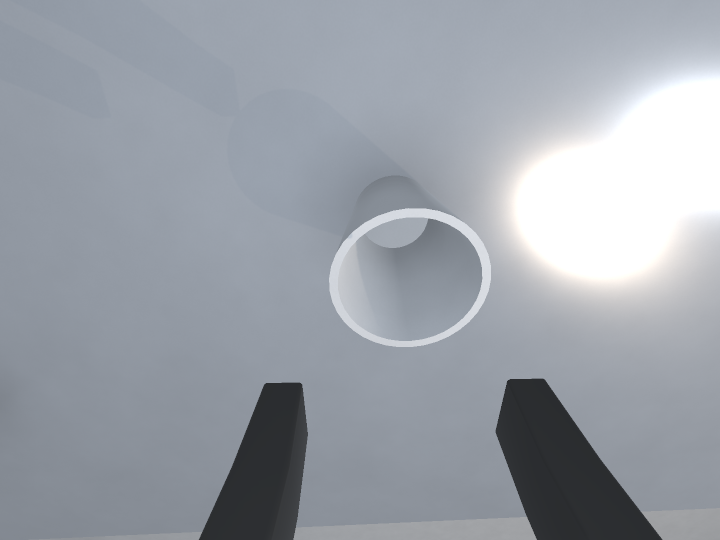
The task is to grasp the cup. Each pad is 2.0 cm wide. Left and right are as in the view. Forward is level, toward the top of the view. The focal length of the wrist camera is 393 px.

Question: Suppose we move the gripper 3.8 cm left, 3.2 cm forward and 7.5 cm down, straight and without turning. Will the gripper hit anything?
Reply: Yes.
